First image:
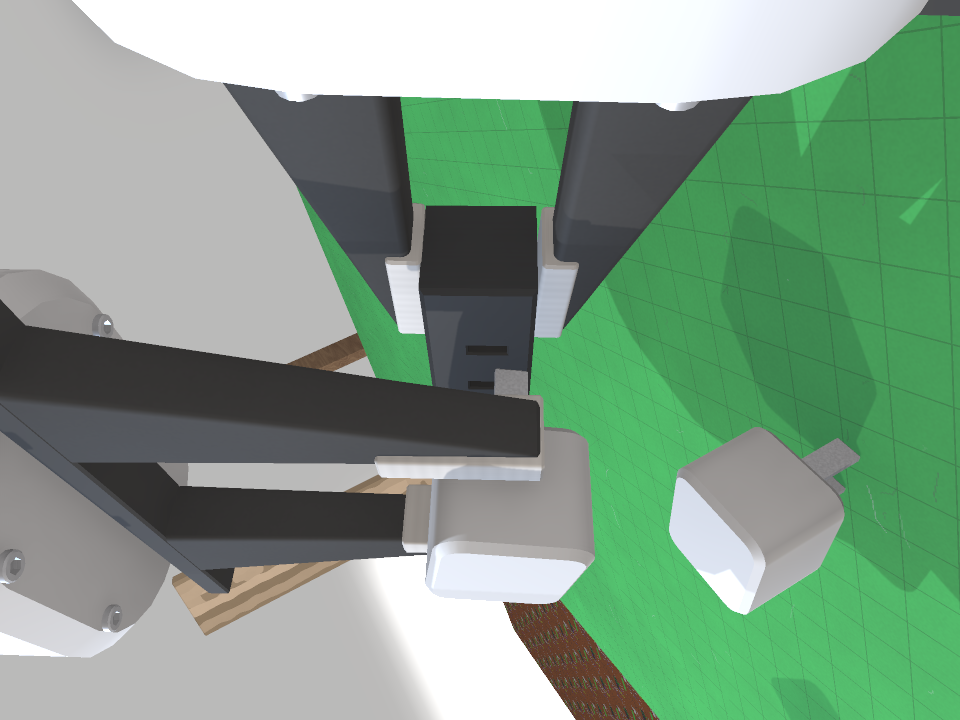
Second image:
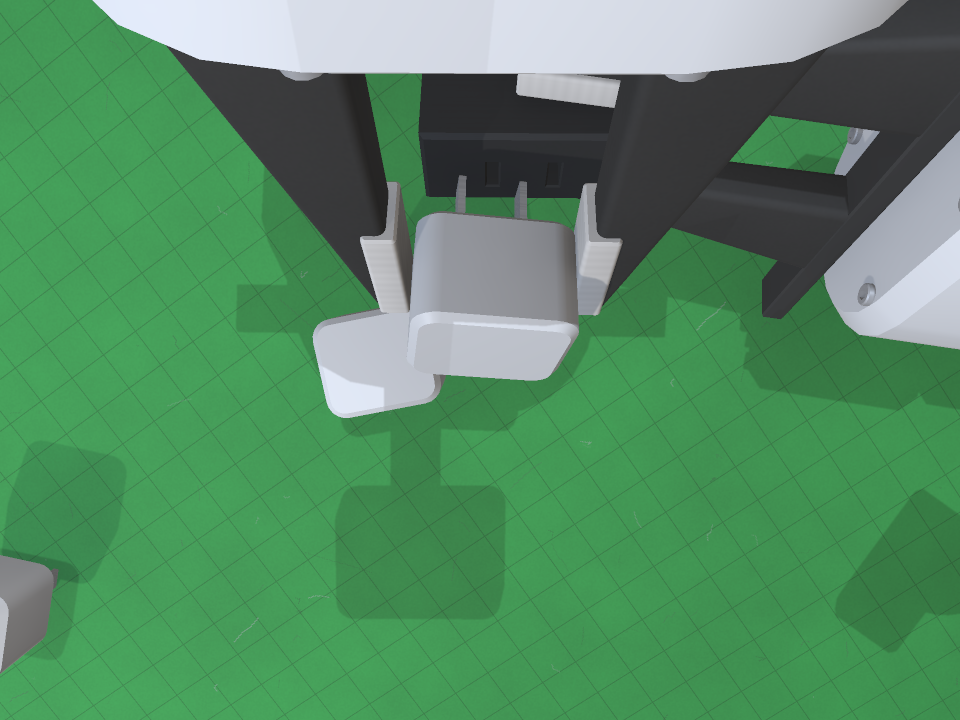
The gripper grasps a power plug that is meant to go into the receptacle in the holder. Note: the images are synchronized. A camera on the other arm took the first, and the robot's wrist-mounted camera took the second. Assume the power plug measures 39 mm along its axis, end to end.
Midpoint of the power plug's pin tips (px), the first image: x=506, y=387
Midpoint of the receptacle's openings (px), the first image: x=487, y=368
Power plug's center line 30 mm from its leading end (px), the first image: x=504, y=531
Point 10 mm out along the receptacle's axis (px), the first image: x=486, y=414
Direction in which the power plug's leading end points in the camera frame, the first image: [0.03, -0.84, 0.54]
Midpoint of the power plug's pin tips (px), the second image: x=490, y=186
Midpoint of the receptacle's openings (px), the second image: x=523, y=175
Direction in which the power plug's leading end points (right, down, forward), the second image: [0.02, -0.92, 0.39]
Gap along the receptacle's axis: 0.2 mm
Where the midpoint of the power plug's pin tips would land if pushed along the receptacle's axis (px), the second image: x=490, y=186
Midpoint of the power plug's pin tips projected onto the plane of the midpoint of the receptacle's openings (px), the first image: x=506, y=386
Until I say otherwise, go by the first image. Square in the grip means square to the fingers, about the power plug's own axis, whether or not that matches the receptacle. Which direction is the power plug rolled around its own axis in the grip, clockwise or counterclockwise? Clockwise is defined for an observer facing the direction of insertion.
Clockwise
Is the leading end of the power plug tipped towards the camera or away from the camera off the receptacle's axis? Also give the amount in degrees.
0 deg
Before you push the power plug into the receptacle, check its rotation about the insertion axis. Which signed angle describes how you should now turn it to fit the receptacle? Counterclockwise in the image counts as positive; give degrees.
+8°
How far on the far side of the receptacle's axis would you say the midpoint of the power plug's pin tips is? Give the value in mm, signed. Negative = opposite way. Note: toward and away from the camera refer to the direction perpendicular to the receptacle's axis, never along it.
6.7
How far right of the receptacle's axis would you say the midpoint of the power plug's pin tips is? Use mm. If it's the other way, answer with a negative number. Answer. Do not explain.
3.7
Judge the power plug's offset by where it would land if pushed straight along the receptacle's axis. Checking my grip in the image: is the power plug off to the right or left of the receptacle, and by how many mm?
Right, 3.7 mm
